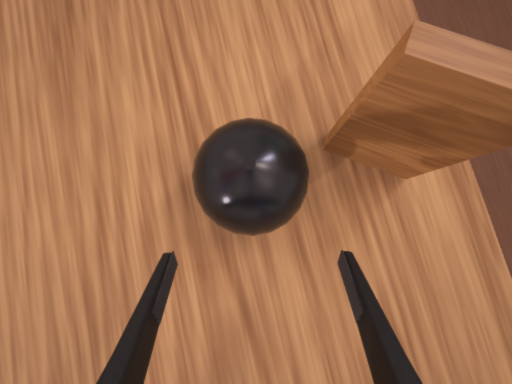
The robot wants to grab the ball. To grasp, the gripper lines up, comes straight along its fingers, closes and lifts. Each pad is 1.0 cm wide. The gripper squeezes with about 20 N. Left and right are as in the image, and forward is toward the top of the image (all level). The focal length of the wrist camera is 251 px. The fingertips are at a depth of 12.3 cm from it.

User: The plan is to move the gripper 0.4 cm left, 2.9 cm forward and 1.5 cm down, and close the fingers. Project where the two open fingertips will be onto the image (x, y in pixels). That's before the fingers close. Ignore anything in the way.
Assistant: [180, 202] and [321, 201]

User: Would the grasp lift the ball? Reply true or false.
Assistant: false

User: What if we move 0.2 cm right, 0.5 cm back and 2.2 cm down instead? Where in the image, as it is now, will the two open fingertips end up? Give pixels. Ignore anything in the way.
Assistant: [191, 262] and [330, 261]

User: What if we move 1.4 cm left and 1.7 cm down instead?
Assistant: [161, 254] and [304, 253]

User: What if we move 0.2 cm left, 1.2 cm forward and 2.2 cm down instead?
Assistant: [185, 231] and [322, 230]

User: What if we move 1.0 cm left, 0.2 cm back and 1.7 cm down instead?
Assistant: [166, 257] and [310, 255]

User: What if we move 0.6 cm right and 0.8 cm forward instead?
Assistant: [189, 240] and [350, 239]

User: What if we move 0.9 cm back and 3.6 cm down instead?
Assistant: [193, 265] and [321, 264]
